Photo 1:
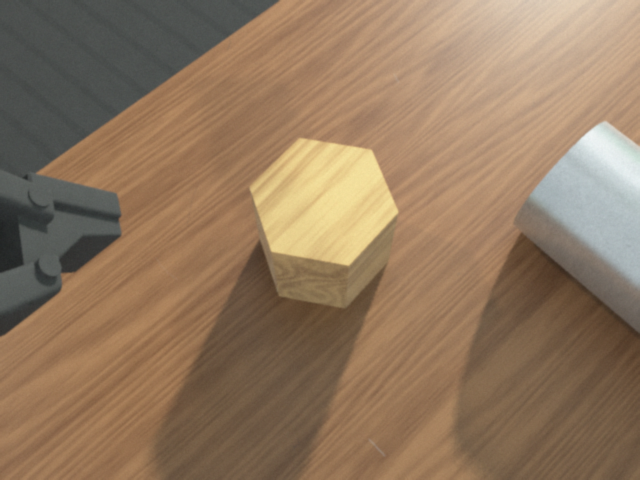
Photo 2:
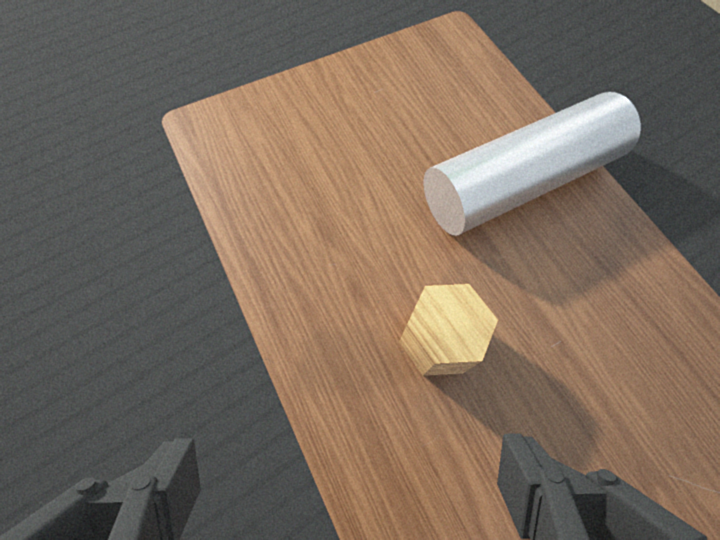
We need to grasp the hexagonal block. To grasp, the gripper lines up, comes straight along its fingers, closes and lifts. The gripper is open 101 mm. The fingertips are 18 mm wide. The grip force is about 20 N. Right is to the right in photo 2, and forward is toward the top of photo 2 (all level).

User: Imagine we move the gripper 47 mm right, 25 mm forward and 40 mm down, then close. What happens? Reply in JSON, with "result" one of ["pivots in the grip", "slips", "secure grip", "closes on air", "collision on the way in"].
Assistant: {"result": "closes on air"}

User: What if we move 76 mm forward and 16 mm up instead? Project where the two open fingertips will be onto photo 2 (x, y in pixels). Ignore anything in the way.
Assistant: (214, 239) and (487, 239)

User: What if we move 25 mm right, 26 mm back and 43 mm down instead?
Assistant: (287, 530) and (534, 525)

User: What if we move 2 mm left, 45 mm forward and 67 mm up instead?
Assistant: (120, 254) and (561, 253)

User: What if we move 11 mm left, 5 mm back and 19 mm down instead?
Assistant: (182, 478) and (455, 473)
